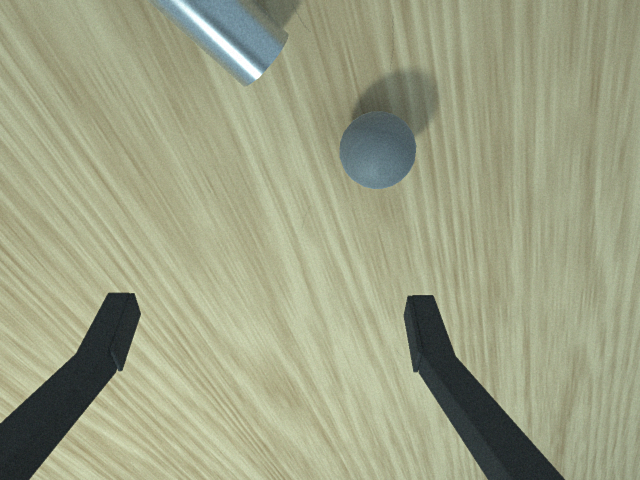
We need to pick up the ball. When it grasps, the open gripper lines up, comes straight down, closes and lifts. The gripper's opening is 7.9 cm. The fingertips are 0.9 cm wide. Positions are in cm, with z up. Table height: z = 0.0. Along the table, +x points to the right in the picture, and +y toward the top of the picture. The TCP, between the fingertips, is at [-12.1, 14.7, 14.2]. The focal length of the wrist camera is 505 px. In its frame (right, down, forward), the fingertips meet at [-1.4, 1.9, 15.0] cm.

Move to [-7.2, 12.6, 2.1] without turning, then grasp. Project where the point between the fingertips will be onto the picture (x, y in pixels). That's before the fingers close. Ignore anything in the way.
[386, 148]

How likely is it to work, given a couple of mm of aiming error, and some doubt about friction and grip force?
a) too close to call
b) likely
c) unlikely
b
